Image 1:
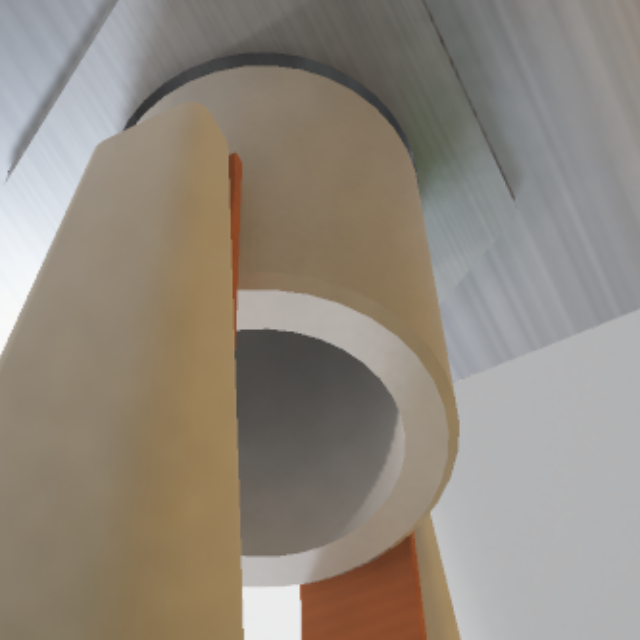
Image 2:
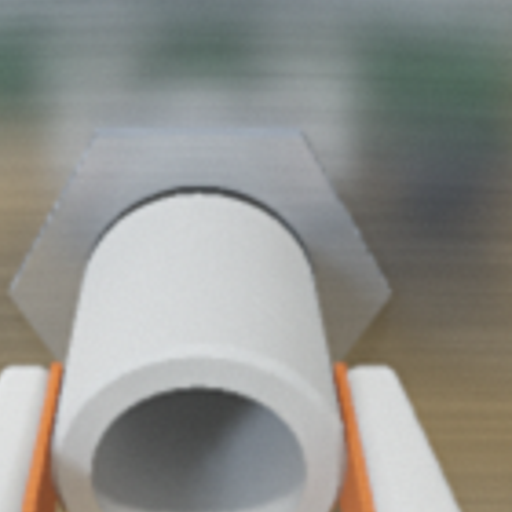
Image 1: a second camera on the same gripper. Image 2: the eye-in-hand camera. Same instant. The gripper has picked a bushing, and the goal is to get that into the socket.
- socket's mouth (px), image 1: (262, 199)
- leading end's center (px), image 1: (263, 212)
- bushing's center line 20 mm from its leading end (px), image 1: (262, 347)
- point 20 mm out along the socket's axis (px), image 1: (262, 331)
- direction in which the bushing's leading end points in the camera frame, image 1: [0.00, -0.58, 0.81]
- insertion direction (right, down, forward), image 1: [0.00, -0.58, 0.81]
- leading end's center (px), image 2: (198, 302)
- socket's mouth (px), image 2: (199, 293)
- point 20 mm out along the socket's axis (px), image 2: (198, 389)
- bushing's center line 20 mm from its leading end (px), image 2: (198, 401)
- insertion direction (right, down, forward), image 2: [0.00, -0.58, 0.81]
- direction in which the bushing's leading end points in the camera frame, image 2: [0.00, -0.58, 0.81]
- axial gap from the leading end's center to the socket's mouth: 2.1 mm
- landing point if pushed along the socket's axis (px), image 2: (198, 293)
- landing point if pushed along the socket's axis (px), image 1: (263, 200)
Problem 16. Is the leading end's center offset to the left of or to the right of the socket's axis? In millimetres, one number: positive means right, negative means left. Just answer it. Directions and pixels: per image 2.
-0.1
